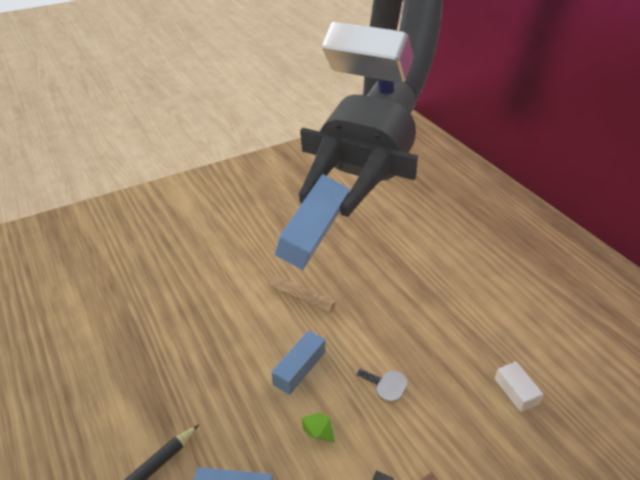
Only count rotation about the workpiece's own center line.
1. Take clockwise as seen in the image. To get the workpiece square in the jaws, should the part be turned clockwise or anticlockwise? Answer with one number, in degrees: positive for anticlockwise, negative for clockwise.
18
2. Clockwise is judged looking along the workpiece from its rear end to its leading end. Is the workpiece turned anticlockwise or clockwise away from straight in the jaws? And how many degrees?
18° anticlockwise
